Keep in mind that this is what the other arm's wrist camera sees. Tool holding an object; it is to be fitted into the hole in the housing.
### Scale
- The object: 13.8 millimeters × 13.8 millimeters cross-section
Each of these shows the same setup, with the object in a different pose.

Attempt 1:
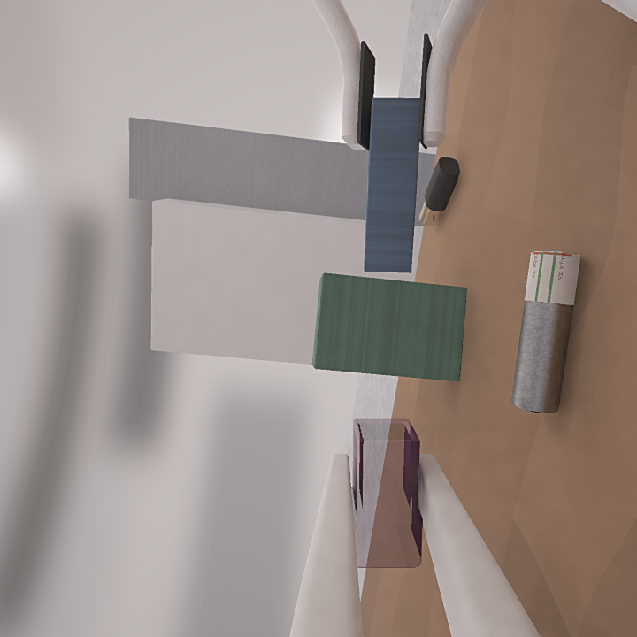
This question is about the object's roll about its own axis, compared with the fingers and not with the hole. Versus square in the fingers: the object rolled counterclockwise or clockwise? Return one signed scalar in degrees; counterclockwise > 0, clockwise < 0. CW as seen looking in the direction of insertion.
16

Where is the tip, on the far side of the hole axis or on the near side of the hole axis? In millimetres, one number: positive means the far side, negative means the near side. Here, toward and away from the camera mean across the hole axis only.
3
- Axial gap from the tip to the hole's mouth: 49 mm

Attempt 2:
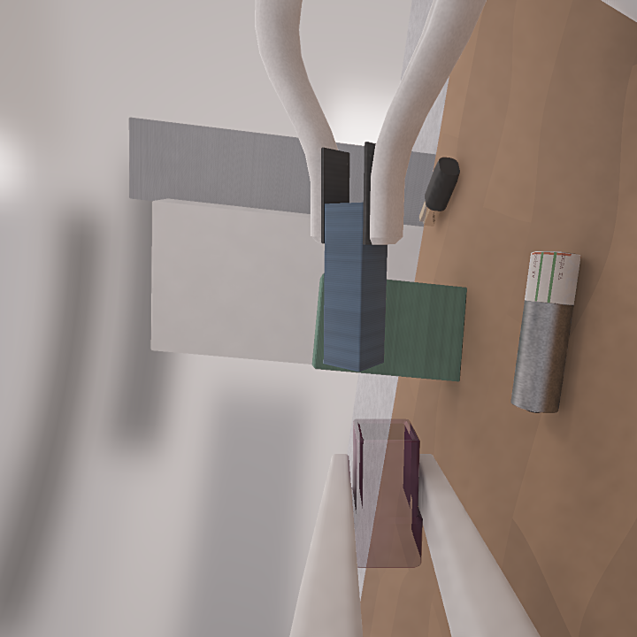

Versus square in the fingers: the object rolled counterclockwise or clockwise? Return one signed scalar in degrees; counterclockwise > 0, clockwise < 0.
0

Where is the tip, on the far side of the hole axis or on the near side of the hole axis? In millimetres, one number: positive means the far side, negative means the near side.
0
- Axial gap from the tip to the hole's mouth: 21 mm

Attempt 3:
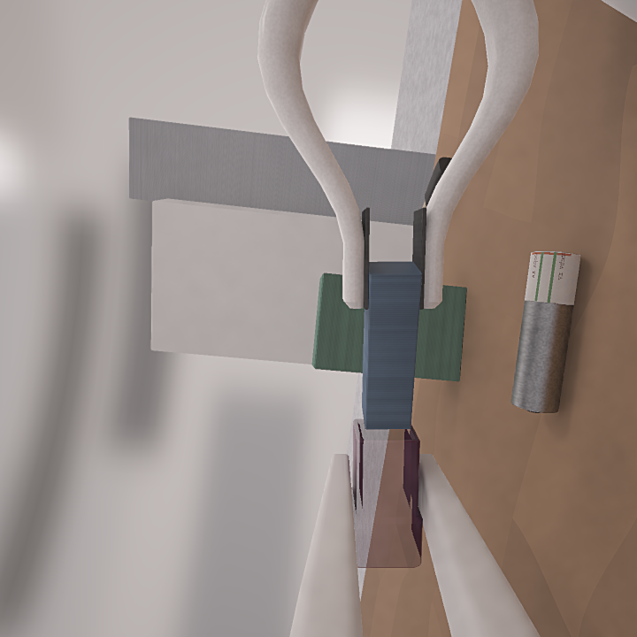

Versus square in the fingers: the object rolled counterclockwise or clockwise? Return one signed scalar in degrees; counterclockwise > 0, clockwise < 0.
0
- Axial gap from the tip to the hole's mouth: 4 mm

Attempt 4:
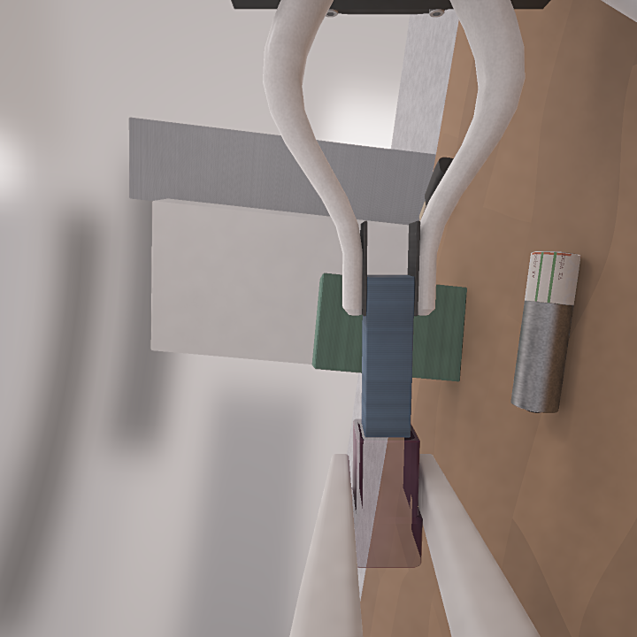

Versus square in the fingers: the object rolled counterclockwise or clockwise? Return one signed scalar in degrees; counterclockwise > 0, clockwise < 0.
0

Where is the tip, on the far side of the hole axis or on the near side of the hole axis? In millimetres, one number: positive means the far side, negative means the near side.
0
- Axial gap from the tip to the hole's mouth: 0 mm

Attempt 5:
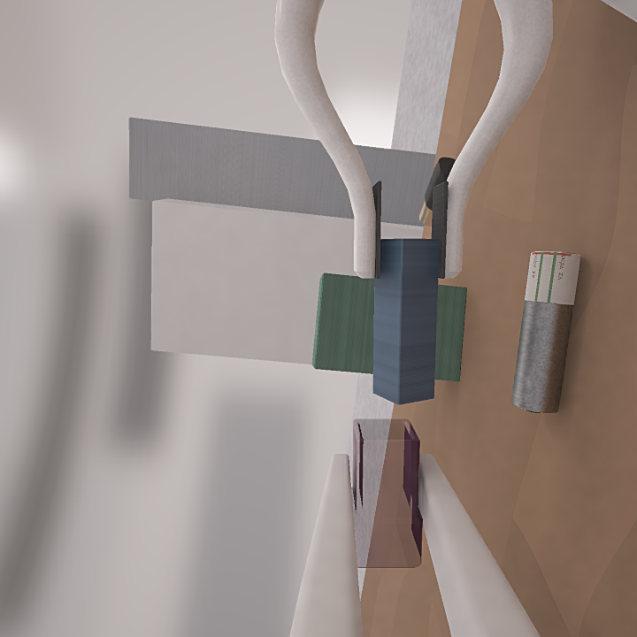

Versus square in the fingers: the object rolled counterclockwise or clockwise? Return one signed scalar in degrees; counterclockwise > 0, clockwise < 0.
26
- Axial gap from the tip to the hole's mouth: 11 mm
